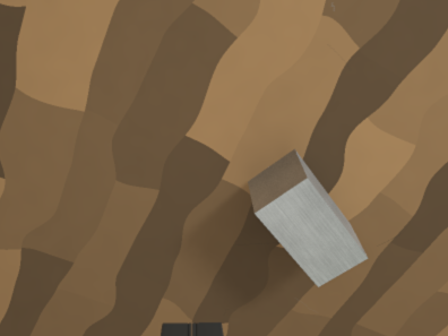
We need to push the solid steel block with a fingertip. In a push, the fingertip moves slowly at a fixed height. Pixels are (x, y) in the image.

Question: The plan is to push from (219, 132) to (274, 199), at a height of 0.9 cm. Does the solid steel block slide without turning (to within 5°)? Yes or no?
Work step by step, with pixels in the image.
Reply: In the image, it goes mostly down.
The center of mass is at (306, 219). Projected to the push's height, it's at (303, 211).
The push's line passes left of the center of mass.
Pushing down, left of the center of mass, turns it counterclockwise.
Answer: No
